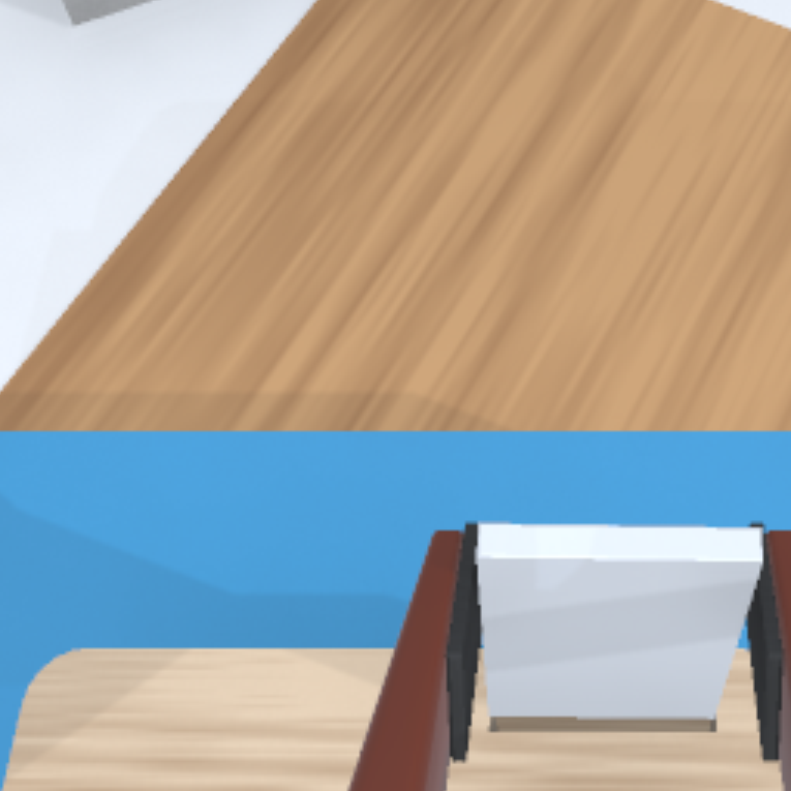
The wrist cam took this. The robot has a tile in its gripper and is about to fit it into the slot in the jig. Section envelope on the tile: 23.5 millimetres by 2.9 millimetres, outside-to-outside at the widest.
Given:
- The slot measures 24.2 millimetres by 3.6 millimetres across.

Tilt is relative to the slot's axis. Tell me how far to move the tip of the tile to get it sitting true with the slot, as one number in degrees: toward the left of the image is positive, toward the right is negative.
-2°

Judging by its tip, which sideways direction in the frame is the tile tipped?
Left

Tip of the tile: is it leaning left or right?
Left.
